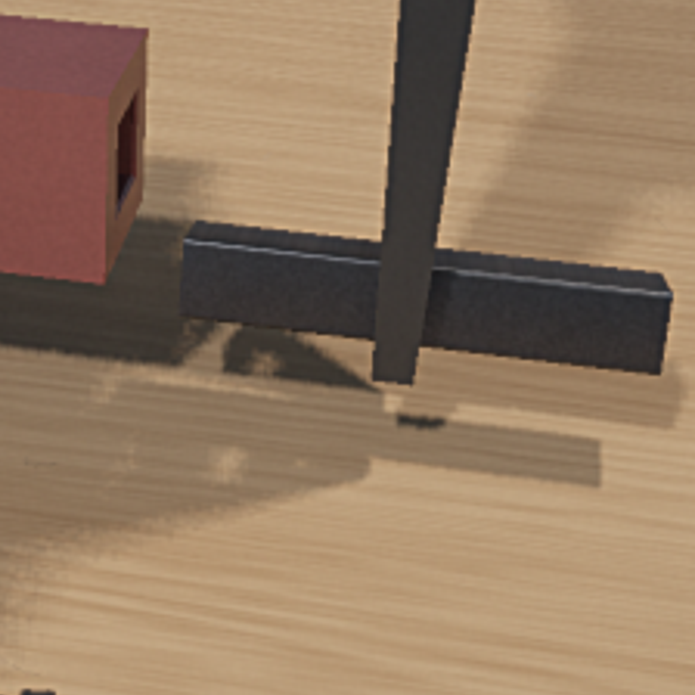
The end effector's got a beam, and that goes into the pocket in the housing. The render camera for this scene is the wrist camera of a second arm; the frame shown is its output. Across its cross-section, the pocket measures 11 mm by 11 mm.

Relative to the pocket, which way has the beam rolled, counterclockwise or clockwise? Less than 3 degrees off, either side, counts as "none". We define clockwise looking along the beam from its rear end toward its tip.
Clockwise

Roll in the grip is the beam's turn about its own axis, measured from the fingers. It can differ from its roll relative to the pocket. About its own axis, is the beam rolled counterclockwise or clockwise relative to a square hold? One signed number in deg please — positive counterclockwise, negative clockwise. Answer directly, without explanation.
0

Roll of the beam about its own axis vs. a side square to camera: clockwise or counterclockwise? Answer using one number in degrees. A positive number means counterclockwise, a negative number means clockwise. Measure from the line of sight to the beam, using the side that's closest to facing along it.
16

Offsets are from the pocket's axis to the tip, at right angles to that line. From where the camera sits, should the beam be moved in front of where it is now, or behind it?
in front

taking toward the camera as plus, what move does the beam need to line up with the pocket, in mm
+7 mm

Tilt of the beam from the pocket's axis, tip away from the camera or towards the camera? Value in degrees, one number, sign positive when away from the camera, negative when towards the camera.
0

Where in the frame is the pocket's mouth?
[127, 152]

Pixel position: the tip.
[187, 267]

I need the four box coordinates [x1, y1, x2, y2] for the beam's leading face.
[177, 218, 196, 318]

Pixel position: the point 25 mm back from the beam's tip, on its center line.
[394, 292]

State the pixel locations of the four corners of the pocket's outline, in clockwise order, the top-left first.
[137, 92], [135, 175], [116, 214], [118, 127]

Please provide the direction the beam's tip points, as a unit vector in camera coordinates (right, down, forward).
[-0.98, -0.11, 0.14]

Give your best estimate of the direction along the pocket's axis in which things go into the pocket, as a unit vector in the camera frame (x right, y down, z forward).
[-0.98, -0.11, 0.14]

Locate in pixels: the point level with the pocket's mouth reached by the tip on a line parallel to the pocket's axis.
[124, 260]
